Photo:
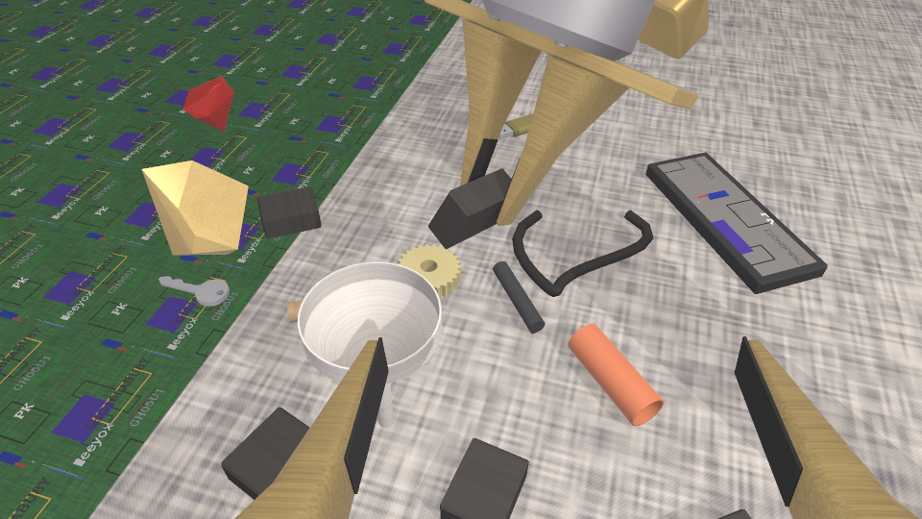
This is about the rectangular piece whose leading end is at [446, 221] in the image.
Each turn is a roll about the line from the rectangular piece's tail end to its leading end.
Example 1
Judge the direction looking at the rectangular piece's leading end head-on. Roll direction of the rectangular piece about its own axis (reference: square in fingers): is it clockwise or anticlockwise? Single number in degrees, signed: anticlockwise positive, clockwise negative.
-24
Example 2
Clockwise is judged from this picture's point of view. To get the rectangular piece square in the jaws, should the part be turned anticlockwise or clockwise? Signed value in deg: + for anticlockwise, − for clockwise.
24
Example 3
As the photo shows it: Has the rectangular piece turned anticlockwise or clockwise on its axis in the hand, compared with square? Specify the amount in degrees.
clockwise, 24 degrees
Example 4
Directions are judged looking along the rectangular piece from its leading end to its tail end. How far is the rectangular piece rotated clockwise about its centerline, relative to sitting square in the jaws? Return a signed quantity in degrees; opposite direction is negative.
24
